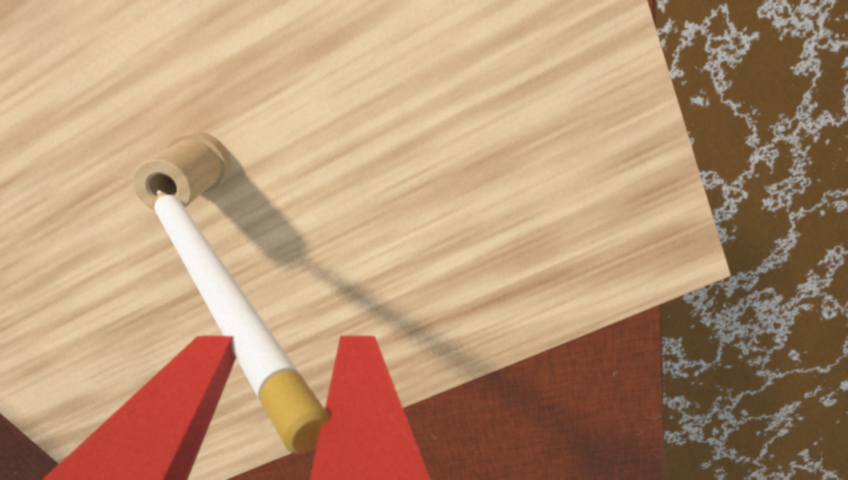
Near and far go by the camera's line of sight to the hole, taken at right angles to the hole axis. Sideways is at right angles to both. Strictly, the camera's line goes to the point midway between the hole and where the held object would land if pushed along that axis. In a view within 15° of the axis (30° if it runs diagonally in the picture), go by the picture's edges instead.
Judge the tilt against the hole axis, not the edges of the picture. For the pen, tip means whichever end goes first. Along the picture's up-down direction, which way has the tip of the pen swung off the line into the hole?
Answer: Upward

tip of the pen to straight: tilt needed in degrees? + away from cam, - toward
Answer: -30°
